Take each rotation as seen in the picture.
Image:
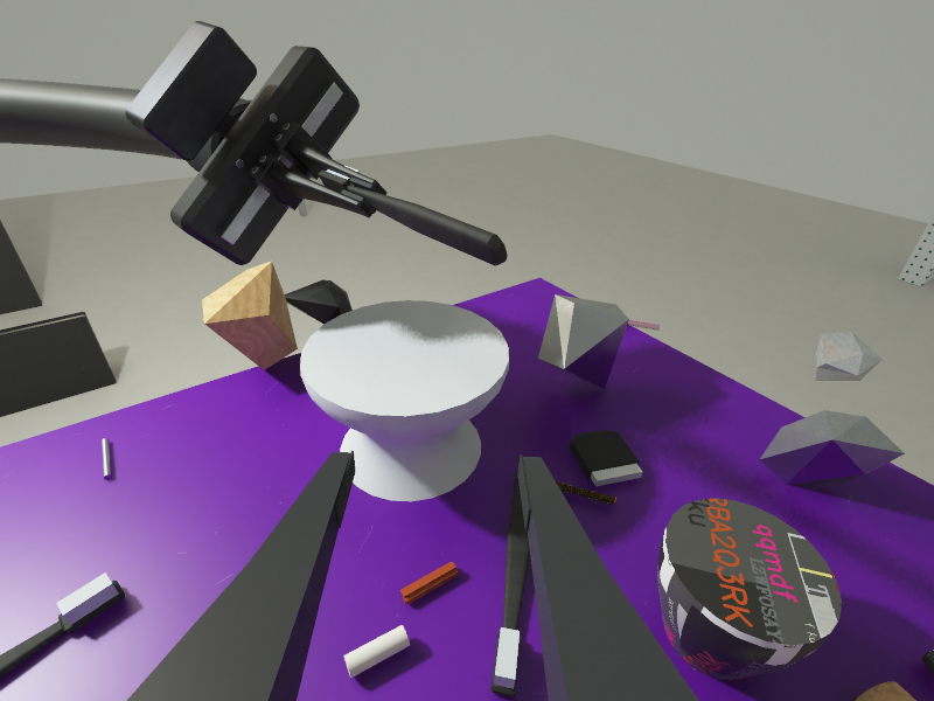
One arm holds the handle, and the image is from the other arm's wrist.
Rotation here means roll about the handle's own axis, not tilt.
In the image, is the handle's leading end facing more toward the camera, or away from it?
toward

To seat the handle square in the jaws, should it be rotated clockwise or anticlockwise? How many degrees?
anticlockwise, 17°
